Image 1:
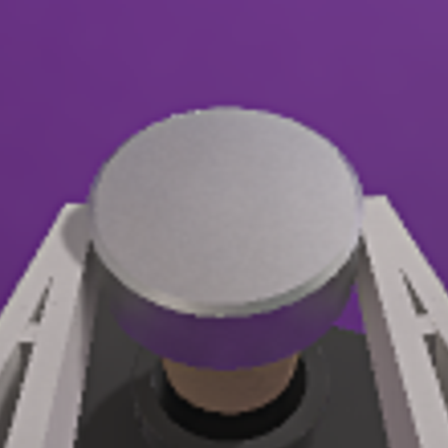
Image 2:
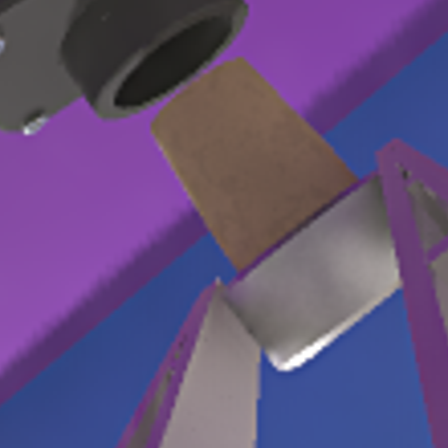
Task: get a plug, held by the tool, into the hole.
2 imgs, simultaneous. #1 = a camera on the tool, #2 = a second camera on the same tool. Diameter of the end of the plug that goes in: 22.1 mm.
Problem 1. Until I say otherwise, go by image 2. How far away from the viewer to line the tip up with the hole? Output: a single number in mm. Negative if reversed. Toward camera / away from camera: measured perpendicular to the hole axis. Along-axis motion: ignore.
0.0

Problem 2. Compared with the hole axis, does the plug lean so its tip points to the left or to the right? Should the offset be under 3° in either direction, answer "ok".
ok
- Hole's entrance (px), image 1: (230, 377)
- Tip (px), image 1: (230, 359)
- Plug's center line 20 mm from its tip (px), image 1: (227, 290)
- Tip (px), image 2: (198, 96)
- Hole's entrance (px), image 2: (174, 63)
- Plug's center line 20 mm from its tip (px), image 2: (279, 201)
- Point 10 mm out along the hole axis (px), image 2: (212, 114)
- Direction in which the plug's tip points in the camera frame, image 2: [-0.62, -0.77, 0.14]
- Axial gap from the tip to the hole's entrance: 6.5 mm
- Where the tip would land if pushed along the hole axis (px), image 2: (174, 63)
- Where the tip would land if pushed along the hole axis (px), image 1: (230, 377)
